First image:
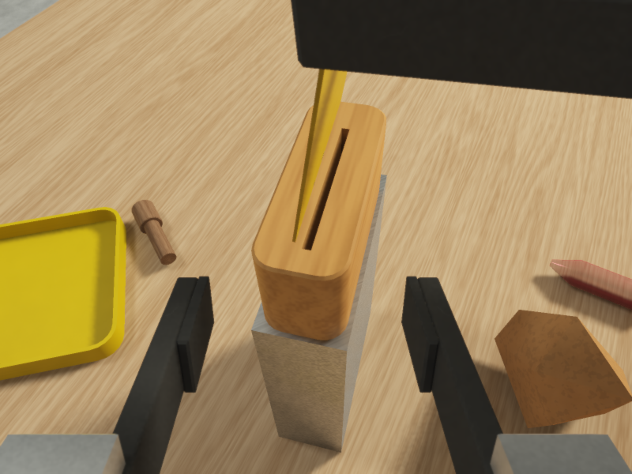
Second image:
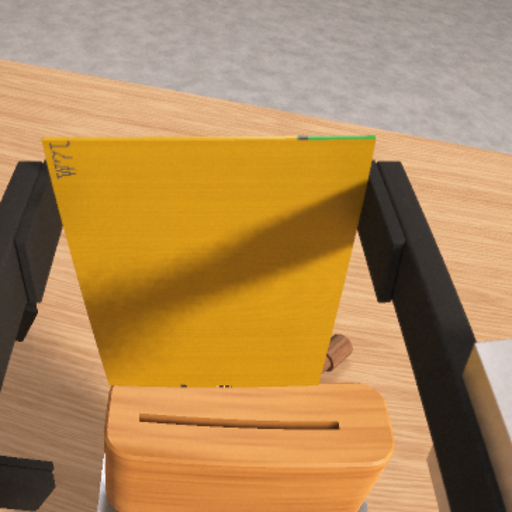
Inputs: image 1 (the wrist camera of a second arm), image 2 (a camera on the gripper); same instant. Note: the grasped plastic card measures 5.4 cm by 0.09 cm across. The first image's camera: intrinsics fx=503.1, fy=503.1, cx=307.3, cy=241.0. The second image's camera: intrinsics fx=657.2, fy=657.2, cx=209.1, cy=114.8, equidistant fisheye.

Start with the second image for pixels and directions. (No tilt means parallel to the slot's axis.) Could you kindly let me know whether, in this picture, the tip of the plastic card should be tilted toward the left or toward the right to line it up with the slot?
The tip should be tilted toward the left.
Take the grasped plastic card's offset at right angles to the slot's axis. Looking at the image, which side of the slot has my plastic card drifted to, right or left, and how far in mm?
Left, 9.3 mm
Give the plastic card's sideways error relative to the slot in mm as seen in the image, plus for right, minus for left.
-9.3 mm
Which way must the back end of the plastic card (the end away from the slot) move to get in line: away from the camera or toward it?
Away from the camera
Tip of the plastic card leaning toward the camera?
No
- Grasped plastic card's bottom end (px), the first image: [318, 164]
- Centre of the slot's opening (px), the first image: [328, 183]
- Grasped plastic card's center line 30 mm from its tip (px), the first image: [334, 86]
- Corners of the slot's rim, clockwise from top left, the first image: [341, 128], [349, 129], [311, 250], [301, 248]
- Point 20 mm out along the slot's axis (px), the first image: [327, 134]
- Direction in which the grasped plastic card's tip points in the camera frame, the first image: [-0.10, 0.49, 0.87]
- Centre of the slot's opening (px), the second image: [240, 423]
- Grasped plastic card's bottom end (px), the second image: [213, 386]
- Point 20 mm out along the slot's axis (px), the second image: [251, 381]
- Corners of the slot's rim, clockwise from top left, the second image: [139, 413], [338, 421], [339, 429], [138, 421]
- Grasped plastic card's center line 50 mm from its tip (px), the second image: [211, 273]
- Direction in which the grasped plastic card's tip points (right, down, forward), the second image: [0.01, 0.77, 0.64]
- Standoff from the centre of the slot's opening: 0.0165 m
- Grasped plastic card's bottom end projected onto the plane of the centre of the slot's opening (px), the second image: [207, 420]
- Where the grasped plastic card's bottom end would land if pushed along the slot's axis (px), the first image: [319, 203]
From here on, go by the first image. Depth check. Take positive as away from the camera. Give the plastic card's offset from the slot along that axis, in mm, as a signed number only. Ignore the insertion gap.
-9.0
